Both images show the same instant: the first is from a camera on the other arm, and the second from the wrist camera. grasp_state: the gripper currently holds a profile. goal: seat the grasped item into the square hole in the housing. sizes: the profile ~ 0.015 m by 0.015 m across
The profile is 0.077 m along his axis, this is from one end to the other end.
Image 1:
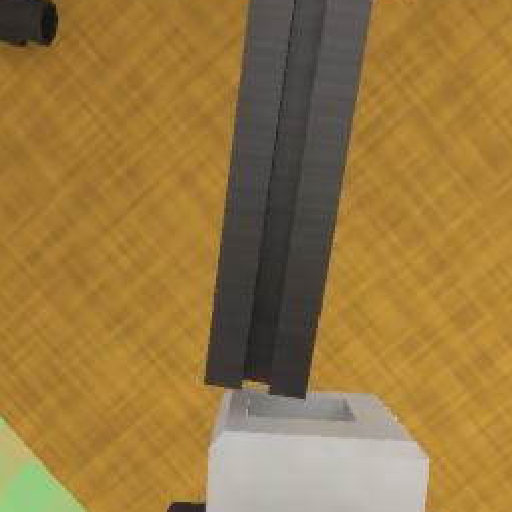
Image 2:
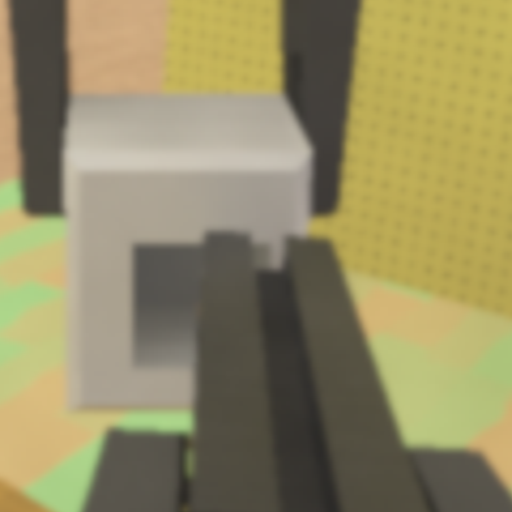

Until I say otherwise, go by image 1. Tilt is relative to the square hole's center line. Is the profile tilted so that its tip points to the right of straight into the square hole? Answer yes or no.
no
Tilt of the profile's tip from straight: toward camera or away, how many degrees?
Away, 7.0°
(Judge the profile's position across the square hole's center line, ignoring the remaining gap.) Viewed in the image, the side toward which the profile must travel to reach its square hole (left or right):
Right
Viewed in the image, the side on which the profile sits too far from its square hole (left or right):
Left
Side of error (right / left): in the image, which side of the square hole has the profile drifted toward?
Left
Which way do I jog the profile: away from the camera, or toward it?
away
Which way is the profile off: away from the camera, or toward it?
toward
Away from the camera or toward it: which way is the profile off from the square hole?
toward
